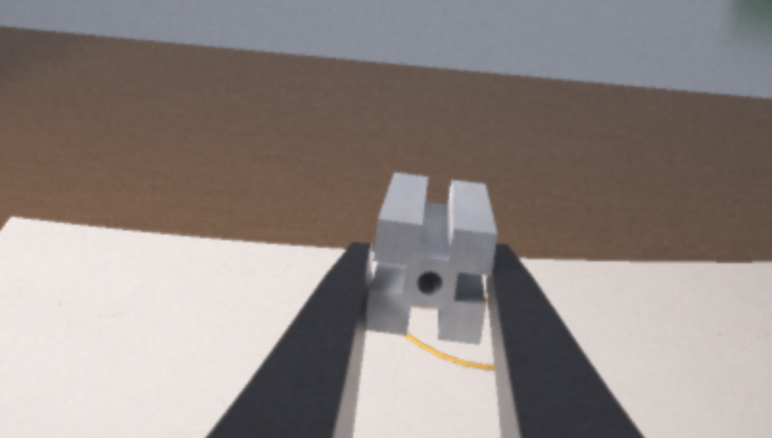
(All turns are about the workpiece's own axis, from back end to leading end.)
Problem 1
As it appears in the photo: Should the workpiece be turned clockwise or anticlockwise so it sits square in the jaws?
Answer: anticlockwise
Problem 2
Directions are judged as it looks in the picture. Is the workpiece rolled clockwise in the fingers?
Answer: yes
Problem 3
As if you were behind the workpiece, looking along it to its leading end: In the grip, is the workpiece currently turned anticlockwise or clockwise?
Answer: clockwise
